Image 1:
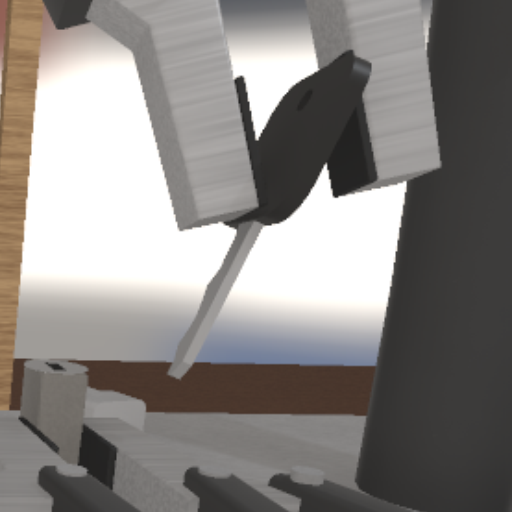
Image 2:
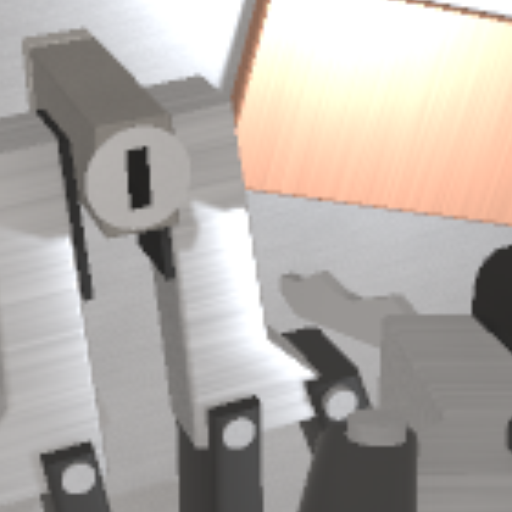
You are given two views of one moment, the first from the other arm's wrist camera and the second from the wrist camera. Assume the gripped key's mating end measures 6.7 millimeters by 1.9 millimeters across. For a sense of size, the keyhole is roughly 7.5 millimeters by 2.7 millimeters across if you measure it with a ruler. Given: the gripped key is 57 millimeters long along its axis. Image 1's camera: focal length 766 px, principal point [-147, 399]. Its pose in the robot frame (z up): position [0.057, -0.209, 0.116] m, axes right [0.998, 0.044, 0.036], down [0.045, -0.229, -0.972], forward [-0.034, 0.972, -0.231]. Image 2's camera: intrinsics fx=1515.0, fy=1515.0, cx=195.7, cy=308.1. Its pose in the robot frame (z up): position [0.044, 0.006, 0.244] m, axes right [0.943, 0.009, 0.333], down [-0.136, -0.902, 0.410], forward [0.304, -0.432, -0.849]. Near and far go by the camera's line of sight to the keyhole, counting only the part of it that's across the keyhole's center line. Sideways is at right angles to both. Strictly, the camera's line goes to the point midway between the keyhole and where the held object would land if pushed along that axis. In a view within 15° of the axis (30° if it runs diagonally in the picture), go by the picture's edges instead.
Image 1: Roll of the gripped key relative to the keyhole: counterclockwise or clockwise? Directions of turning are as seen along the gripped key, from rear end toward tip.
Clockwise

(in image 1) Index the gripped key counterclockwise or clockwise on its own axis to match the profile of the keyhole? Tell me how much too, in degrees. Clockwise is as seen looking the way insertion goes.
Counterclockwise, 8°

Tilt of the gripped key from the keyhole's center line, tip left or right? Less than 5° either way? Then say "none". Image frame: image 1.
Left

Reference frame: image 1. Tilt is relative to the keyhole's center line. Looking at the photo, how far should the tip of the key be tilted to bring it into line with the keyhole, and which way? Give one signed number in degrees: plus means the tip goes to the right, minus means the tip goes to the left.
18°

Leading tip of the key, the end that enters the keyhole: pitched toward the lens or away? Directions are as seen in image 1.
Toward the lens

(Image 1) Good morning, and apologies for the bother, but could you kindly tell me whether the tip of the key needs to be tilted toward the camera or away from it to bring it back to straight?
Away

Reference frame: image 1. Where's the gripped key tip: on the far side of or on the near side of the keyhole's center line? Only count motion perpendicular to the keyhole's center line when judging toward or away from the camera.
Near side

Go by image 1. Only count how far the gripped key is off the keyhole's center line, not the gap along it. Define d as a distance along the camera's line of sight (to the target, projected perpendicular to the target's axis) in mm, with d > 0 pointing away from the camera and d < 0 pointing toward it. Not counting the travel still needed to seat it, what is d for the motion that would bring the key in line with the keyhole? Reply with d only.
9

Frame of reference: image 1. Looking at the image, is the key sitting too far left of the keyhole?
No

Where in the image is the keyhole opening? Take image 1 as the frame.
[55, 366]

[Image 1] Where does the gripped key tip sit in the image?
[173, 376]

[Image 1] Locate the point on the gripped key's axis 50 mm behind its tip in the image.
[307, 112]

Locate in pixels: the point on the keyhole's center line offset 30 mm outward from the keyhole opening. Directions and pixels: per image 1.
[71, 214]

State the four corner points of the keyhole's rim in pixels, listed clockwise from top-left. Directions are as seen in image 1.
[44, 362], [56, 362], [67, 371], [54, 370]

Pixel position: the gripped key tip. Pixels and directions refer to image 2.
[285, 281]

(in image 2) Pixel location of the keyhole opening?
[138, 178]

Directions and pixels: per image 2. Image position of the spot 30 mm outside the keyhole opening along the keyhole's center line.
[230, 290]

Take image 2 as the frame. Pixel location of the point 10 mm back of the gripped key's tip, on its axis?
[344, 303]

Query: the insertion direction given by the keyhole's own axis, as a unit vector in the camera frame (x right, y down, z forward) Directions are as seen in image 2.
[-0.33, -0.44, 0.84]

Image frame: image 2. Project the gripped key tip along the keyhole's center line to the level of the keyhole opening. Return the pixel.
[278, 274]

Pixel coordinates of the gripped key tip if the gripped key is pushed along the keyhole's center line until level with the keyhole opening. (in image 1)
[171, 388]
